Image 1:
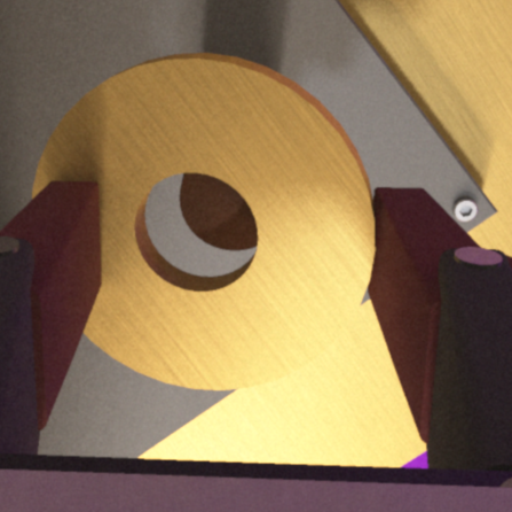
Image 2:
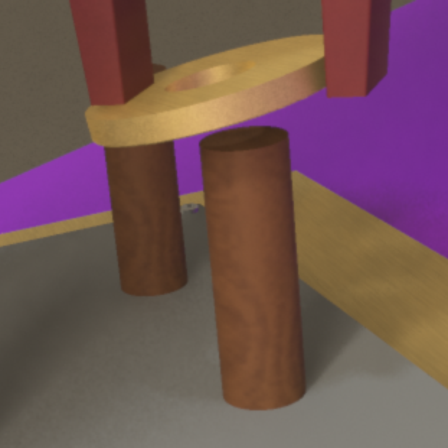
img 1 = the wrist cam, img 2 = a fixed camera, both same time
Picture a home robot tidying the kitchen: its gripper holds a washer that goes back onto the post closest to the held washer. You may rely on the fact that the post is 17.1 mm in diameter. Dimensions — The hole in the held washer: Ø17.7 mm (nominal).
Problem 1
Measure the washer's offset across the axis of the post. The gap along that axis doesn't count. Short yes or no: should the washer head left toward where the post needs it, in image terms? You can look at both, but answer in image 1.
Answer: No
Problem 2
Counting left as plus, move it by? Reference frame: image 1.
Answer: -4 mm
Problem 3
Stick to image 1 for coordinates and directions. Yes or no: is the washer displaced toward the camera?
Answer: No
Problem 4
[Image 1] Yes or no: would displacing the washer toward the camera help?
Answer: Yes
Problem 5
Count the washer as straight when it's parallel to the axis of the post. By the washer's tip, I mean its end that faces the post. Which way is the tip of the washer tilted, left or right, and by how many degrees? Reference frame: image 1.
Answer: Right, 10 degrees
